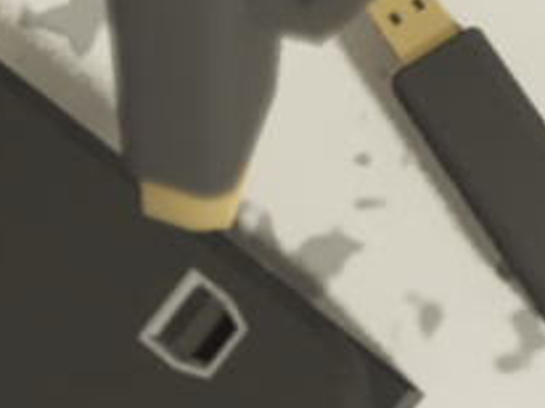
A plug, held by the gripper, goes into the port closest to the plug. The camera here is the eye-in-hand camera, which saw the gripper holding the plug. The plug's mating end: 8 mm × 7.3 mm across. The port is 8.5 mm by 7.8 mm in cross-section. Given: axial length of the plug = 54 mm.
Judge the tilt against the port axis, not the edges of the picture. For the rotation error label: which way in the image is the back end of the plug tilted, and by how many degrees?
Right, 11.8°

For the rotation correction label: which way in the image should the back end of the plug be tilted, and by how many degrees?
Left, 11.8°

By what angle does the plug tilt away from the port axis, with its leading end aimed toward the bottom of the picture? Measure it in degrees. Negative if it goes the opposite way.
14.6

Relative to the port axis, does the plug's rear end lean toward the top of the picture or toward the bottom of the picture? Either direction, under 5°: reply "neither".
up

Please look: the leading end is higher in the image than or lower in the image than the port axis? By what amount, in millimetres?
higher, 8 mm

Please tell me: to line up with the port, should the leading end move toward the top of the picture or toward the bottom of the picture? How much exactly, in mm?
down, 8 mm

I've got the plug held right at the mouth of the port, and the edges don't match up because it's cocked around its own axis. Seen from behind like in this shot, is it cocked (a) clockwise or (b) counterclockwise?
b

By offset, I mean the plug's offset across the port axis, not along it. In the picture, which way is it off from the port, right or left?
right

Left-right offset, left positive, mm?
-8 mm

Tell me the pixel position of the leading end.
x=199, y=188

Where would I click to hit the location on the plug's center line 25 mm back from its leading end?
x=200, y=30

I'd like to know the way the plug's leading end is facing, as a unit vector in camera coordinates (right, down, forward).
[0.00, 0.45, 0.89]

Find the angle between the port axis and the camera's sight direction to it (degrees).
13.5°

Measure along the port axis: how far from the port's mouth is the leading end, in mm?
Unclear from nearly end-on: about 22 to 38 mm. A side view would settle it.

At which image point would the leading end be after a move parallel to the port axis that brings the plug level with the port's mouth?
x=266, y=251

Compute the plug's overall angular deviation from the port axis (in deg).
19.0°
